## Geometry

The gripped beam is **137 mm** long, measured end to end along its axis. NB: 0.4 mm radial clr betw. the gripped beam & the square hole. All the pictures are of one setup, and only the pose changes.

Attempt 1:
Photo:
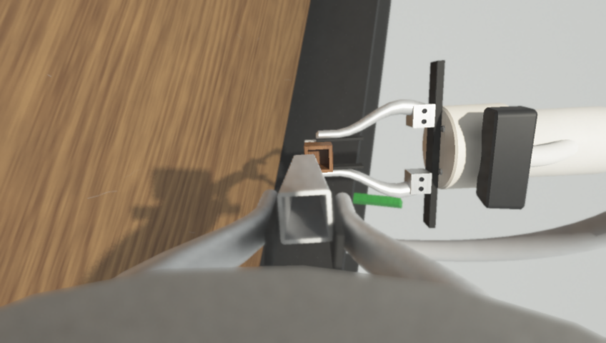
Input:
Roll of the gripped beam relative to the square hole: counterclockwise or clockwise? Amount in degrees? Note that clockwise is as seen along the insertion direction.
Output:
Counterclockwise, 0.9 deg
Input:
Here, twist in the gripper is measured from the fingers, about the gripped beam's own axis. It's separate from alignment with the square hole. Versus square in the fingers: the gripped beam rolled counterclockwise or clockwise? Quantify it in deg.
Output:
Counterclockwise, 6.3 deg
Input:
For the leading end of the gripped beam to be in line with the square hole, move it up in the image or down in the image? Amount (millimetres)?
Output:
Up, 1.5 mm
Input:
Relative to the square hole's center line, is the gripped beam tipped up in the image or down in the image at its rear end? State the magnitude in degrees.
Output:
Up, 7.1 deg
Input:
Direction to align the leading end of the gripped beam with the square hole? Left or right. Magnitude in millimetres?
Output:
Right, 10.3 mm
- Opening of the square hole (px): x=318, y=159
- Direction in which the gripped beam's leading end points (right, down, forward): [0.00, -0.13, 0.99]
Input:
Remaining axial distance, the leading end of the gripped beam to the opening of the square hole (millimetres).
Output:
Hard to tell when looking along the axis: about 2 to 27 mm. A side view would settle it.

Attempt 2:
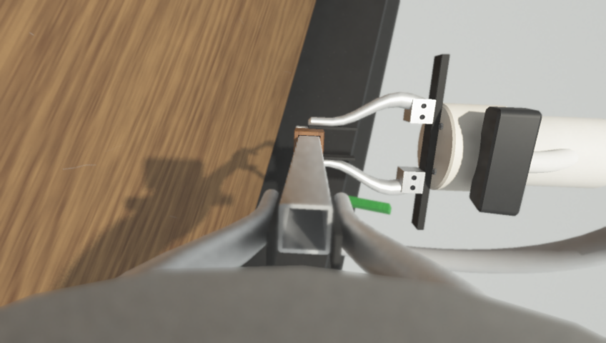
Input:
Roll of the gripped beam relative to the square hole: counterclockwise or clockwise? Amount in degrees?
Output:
0.0 deg
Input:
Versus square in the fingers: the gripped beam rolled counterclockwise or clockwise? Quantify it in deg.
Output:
0.0 deg
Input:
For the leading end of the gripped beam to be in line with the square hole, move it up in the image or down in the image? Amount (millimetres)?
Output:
0.0 mm
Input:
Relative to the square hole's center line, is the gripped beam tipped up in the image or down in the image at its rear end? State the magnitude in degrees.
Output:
0.0 deg
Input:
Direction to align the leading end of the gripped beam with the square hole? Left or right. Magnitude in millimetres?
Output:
0.0 mm
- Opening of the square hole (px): x=308, y=146
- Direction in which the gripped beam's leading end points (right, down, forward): [0.03, -0.25, 0.97]
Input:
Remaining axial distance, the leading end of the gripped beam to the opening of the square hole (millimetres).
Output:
Hard to tell when looking along the axis: about 0 to 15 mm. A side view would settle it.

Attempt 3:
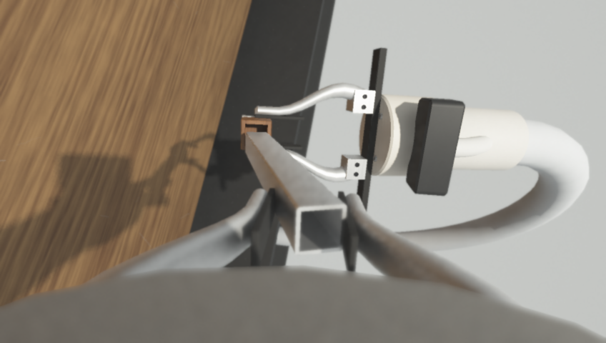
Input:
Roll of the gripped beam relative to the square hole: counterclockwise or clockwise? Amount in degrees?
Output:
Counterclockwise, 1.3 deg
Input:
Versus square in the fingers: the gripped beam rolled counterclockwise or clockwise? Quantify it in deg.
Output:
Clockwise, 0.1 deg
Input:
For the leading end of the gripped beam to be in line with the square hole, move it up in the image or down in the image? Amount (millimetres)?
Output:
Up, 4.3 mm
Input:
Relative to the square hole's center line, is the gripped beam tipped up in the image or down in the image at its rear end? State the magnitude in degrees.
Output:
Down, 0.4 deg
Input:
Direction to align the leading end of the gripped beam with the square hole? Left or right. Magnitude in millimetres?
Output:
Right, 0.2 mm
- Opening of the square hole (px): x=256, y=135
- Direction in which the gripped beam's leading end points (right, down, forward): [-0.27, -0.27, 0.92]
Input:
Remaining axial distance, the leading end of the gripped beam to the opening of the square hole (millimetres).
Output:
Hard to tell when looking along the axis: about 0 to 20 mm. A side view would settle it.

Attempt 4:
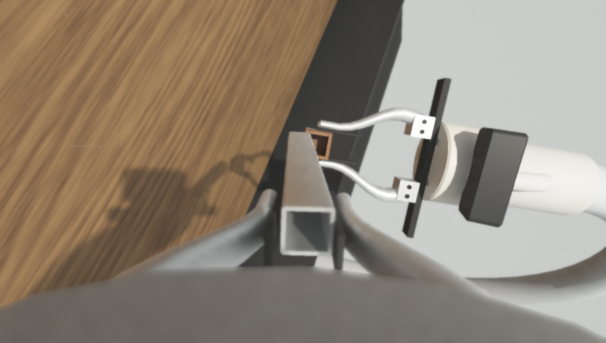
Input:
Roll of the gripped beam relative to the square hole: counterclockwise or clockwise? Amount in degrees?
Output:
Counterclockwise, 6.8 deg
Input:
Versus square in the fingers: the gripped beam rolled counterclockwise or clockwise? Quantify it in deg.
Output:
Clockwise, 0.2 deg
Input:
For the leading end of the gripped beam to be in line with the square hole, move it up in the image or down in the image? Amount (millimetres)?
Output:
Down, 3.5 mm
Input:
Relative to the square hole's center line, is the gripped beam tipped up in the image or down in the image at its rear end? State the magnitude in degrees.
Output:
Down, 5.6 deg
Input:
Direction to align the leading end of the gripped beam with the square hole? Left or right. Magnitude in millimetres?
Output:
Right, 13.2 mm
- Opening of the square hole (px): x=316, y=145
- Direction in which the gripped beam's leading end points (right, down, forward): [-0.03, -0.27, 0.96]
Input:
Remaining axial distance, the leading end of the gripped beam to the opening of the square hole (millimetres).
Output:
Hard to tell when looking along the axis: about 9 to 34 mm. A side view would settle it.

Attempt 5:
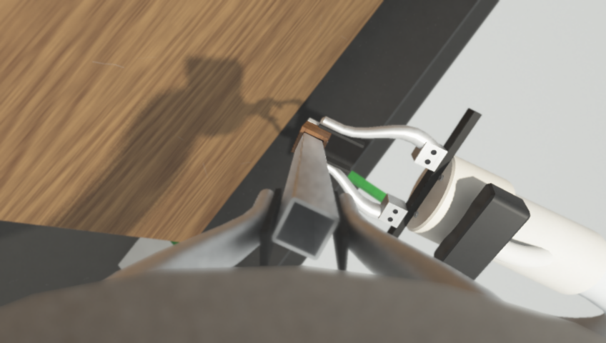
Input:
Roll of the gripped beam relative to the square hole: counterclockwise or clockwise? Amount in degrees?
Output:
Clockwise, 1.9 deg
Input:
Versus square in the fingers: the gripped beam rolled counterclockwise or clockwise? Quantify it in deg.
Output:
Clockwise, 23.6 deg
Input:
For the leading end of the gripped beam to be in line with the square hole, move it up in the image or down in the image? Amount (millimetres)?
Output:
Down, 0.3 mm
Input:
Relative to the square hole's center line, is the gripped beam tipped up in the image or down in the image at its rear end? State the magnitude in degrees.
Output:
Up, 6.1 deg
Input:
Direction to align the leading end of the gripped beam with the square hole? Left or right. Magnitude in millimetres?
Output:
Left, 0.1 mm
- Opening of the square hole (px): x=309, y=145
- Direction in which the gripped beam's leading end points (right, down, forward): [0.03, -0.25, 0.97]
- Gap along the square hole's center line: 3.5 mm

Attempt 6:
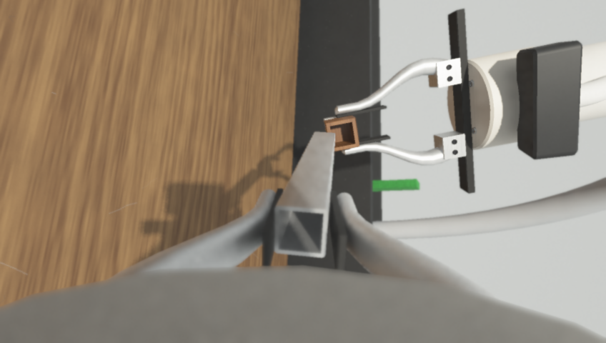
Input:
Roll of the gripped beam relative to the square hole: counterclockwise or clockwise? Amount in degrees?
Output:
Clockwise, 13.4 deg
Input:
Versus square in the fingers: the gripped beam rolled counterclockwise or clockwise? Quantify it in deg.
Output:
0.0 deg
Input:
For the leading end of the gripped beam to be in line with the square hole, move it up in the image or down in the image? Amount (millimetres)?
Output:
Up, 5.3 mm
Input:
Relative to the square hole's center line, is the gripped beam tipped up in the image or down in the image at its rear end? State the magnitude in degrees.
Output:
Down, 0.8 deg
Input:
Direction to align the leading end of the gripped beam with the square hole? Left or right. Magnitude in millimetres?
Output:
Right, 13.1 mm
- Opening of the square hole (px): x=342, y=135
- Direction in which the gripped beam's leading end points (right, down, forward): [0.11, -0.27, 0.96]
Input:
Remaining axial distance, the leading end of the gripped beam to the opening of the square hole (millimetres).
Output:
Hard to tell when looking along the axis: about 0 to 16 mm. A side view would settle it.

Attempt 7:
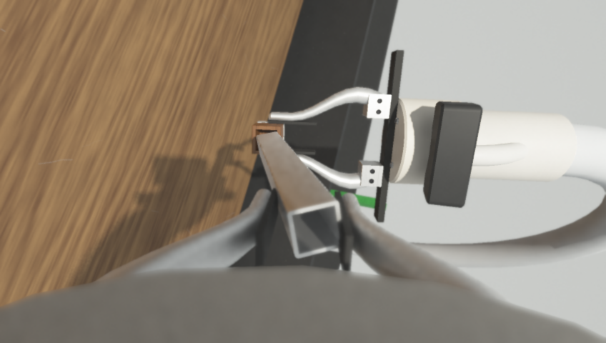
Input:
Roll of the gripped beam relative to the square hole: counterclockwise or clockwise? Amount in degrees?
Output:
Counterclockwise, 11.4 deg
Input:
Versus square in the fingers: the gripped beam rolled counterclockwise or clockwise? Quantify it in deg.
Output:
Counterclockwise, 11.4 deg
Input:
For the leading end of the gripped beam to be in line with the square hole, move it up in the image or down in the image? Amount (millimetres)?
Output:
Up, 0.9 mm
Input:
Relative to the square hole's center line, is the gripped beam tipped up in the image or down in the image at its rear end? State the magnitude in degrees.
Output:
Down, 0.5 deg
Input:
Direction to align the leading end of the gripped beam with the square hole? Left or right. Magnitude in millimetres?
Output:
Left, 2.9 mm
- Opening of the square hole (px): x=266, y=140
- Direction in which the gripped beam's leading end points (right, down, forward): [-0.20, -0.26, 0.94]
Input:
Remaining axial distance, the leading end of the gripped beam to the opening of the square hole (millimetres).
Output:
Hard to tell when looking along the axis: about 0 to 24 mm. A side view would settle it.

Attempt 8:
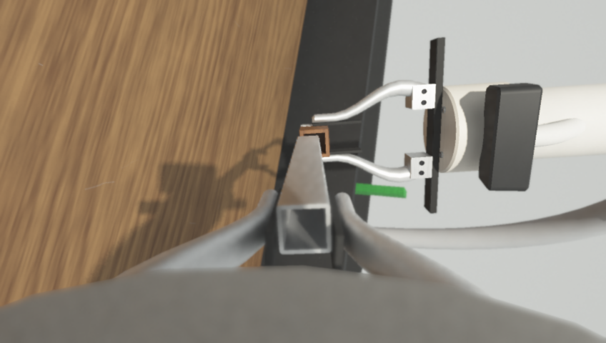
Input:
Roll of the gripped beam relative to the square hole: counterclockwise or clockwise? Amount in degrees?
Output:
Clockwise, 1.0 deg
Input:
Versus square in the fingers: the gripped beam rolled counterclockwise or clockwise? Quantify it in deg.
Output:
Counterclockwise, 5.4 deg
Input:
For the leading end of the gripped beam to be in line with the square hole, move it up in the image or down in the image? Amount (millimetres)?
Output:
Up, 0.6 mm
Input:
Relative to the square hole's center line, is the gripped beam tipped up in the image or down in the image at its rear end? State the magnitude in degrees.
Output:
Up, 1.5 deg
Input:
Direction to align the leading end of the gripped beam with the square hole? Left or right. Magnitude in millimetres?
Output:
Right, 4.4 mm
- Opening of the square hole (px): x=314, y=144
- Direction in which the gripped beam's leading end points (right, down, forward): [0.03, -0.25, 0.97]
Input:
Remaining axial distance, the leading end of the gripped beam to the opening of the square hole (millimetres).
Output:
Hard to tell when looking along the axis: about 0 to 22 mm. A side view would settle it.
